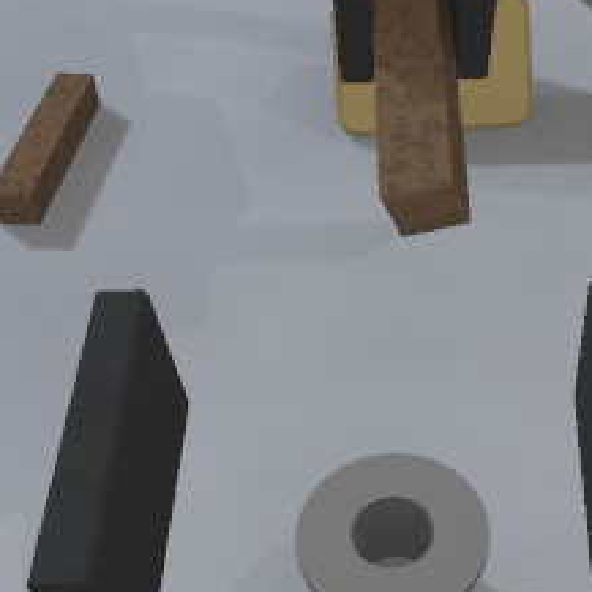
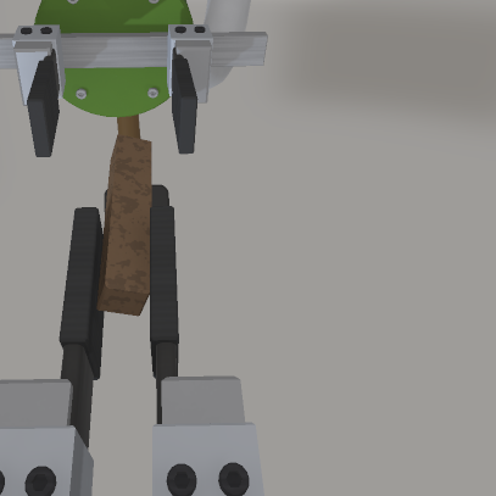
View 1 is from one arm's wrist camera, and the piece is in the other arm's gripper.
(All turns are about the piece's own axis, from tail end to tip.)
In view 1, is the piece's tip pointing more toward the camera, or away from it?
Toward
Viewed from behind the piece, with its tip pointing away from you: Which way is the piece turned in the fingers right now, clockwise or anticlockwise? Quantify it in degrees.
Clockwise, 17 deg
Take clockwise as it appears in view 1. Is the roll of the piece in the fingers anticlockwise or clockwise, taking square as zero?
Anticlockwise
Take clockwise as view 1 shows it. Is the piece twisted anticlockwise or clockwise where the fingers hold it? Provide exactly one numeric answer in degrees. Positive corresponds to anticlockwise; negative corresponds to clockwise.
17
